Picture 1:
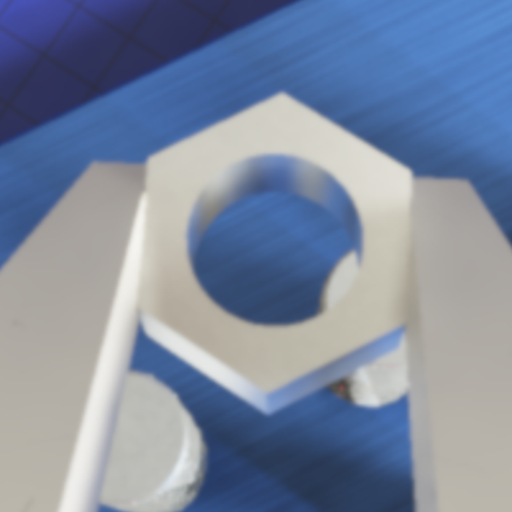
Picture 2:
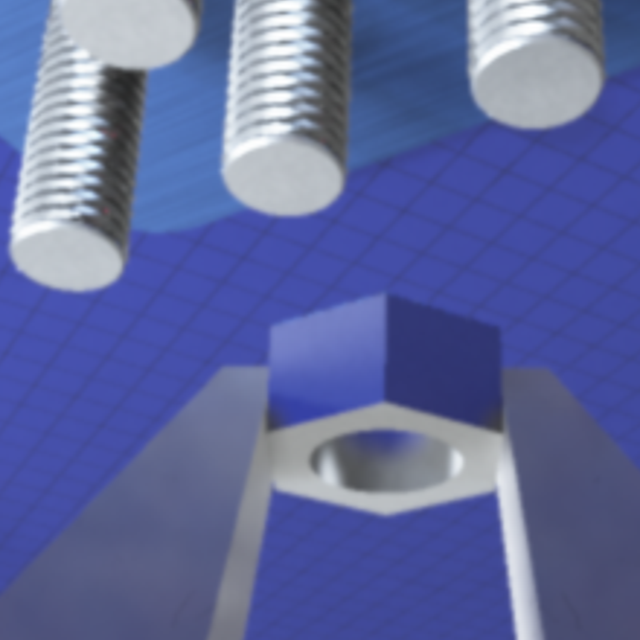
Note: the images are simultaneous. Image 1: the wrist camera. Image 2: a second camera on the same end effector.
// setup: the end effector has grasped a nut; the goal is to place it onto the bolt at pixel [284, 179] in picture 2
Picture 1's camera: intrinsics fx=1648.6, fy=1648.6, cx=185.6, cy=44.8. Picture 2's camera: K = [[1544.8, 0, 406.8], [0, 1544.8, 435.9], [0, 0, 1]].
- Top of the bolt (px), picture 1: (388, 302)
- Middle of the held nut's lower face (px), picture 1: (275, 270)
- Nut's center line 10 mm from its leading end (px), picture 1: (274, 239)
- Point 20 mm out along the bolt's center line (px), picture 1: (403, 263)
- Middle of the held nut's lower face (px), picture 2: (386, 356)
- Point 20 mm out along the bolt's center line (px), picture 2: (273, 360)
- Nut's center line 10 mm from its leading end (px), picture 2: (385, 460)
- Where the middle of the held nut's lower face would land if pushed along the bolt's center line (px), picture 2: (389, 172)
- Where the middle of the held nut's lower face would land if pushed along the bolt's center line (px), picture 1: (276, 309)

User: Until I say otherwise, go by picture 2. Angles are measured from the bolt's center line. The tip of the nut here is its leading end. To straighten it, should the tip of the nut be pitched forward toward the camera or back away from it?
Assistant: The tip should be pitched back away from the camera.

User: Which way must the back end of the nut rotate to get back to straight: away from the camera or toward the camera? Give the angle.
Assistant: Toward the camera, 3°

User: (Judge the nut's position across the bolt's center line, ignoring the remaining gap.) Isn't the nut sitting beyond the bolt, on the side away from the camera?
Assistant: No

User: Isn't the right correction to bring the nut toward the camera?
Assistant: No
